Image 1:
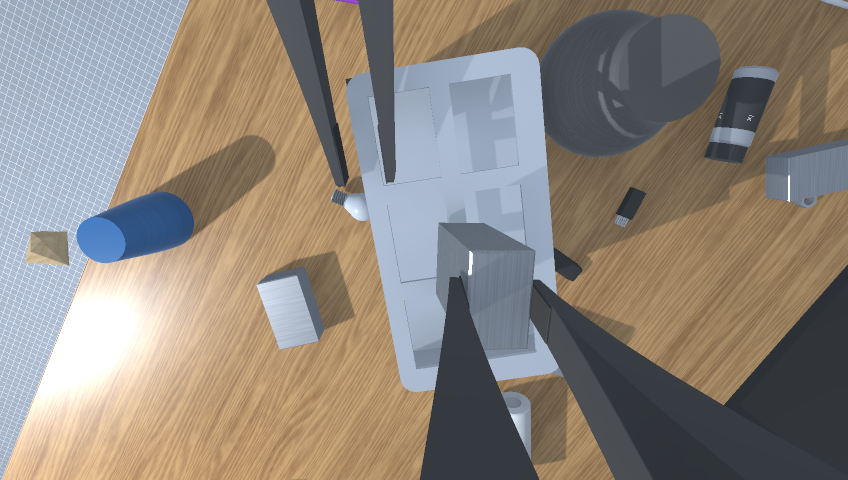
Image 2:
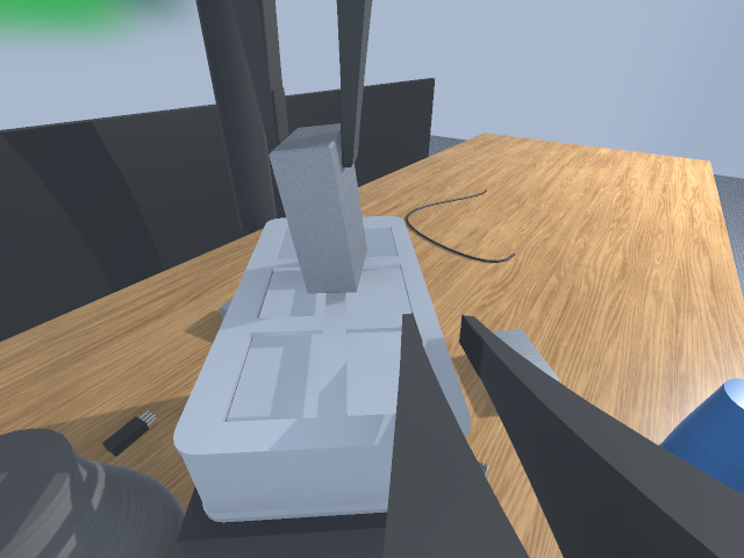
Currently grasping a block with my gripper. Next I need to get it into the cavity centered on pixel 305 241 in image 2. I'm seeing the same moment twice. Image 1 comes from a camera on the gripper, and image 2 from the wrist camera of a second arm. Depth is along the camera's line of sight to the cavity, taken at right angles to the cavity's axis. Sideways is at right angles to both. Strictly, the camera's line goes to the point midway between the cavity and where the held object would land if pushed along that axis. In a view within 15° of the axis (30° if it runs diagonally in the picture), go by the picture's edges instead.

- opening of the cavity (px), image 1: (506, 321)
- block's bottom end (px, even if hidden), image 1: (459, 258)
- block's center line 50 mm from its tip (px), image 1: (488, 289)
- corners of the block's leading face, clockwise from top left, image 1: (439, 224), (482, 224), (478, 290), (437, 291)
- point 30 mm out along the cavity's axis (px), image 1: (520, 351)
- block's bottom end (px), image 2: (339, 271)
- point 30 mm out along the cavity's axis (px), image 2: (300, 190)
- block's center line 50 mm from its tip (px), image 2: (319, 172)
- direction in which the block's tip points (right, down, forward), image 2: [0.12, 0.81, 0.57]
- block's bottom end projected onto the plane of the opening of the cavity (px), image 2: (339, 275)
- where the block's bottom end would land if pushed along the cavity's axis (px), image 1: (458, 256)
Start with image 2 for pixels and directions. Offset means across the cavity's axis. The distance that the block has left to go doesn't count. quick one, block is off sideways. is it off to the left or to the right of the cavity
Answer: to the right
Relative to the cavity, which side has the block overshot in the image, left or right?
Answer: Right
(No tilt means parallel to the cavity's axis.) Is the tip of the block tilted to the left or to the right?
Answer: The tip is tilted to the right.
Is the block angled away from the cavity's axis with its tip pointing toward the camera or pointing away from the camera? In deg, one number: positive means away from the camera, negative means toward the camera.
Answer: 1.5
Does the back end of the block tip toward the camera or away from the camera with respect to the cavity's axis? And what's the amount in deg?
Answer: toward, 1.5°
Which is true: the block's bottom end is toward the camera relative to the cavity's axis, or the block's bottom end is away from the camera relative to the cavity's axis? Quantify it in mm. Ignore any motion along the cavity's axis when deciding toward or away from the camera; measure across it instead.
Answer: toward, 41.3 mm
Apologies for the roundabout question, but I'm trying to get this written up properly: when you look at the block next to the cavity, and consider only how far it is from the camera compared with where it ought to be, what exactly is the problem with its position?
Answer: It's too close to the camera
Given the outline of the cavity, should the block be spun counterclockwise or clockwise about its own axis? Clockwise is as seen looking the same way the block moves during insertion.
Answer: counterclockwise
